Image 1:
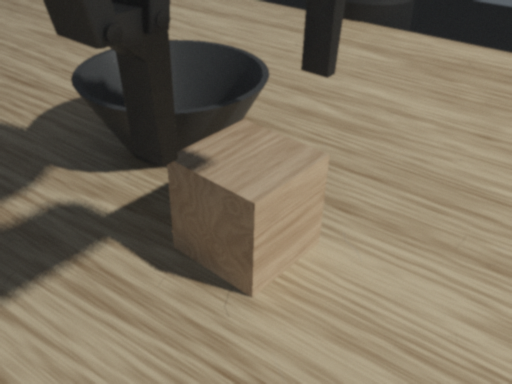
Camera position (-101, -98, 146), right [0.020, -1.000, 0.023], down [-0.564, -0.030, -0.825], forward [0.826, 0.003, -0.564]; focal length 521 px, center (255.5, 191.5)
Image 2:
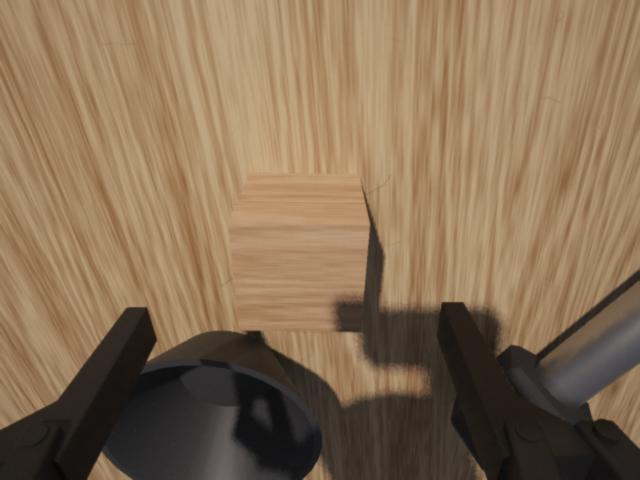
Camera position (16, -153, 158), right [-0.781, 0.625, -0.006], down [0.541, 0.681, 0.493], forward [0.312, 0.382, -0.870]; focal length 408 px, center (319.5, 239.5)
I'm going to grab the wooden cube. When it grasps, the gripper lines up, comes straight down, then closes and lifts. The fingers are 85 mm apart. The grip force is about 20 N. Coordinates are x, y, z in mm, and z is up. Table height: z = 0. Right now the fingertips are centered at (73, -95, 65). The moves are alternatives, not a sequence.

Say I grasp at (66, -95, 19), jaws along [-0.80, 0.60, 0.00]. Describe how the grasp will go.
It's held firmly, and lifts cleanly.

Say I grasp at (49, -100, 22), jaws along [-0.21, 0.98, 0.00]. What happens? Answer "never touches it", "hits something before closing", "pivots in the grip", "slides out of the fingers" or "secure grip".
slides out of the fingers

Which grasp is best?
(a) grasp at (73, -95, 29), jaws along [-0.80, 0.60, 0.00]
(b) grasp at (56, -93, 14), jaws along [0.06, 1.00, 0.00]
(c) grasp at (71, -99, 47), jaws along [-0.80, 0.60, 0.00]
(a)

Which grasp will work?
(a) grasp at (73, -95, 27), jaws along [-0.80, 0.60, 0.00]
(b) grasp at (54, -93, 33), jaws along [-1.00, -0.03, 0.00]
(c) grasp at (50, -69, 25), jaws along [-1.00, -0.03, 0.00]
(a)

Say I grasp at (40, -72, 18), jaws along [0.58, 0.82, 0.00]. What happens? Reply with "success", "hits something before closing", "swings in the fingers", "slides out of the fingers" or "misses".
misses

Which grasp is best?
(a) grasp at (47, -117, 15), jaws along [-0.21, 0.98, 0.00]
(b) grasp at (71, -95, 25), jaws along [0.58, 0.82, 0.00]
(b)

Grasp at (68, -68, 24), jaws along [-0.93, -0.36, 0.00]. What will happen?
A finger hits the bowl on the way in.
